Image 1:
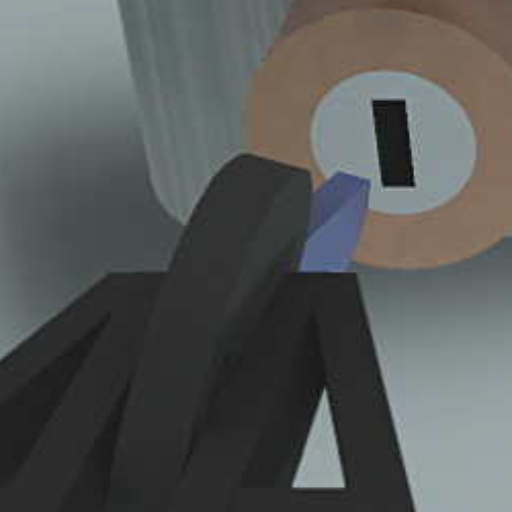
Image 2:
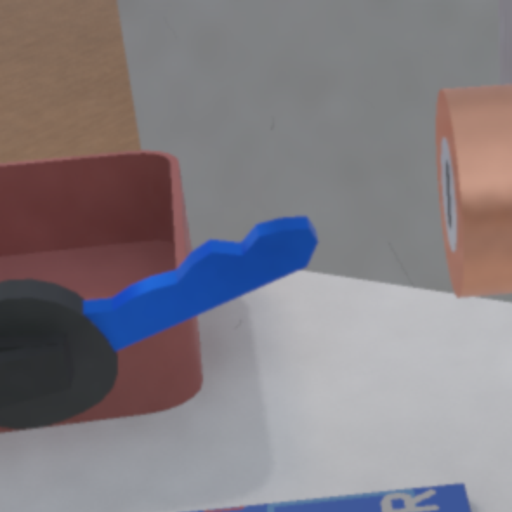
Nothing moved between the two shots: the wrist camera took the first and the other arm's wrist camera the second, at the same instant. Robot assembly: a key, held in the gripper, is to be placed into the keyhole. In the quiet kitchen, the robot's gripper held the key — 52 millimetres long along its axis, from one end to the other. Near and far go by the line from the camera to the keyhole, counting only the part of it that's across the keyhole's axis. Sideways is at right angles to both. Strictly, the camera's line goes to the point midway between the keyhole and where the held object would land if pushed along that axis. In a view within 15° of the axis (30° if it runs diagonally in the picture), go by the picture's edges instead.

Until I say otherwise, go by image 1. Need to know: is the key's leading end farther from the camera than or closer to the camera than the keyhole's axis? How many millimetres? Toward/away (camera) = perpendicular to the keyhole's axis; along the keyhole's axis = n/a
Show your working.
Image 1: tip at [347, 220], keyhole at [393, 143]
Image 2: tip at [312, 228], keyhole at [449, 195]
Let g be the gap along the axis, d the offset away from image 1's camera, and s the offset to the right in image 1
s ≈ -1.3 mm
In image 1 it looks 6.8 mm out along the axis: 0.53 g + 0.85 d + 0.01 s = 6.8
In image 2 it looks 17.3 mm out along the axis: 0.99 g - 0.07 d + 0.07 s = 17.3
Solving: g = 17.4 mm, d = -2.8 mm
=> 2.8 mm closer
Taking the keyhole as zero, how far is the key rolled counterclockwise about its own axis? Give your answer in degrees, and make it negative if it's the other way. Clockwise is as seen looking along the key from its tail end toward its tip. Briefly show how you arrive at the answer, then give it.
Across its tip, its midline runs from [331, 215] to [363, 224]
Matched to the keyhole, that would run from [331, 220] to [364, 219]
So it's rolled about 17° clockwise
=> -17
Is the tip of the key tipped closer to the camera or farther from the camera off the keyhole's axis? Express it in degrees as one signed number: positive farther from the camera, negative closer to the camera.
21
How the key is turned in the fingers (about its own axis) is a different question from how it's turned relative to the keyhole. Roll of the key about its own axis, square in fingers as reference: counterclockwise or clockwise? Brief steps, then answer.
Across its tip, its midline runs from [331, 215] to [363, 224]
Square in the fingers, that would run from [331, 220] to [364, 219]
So it's rolled about 17° clockwise
=> clockwise
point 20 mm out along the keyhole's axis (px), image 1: [346, 270]
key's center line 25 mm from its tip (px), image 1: [278, 288]
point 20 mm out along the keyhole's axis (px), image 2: [288, 207]
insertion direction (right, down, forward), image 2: [0.99, -0.10, 0.12]
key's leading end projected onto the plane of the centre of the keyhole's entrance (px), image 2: [450, 217]
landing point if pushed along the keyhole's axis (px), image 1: [389, 113]
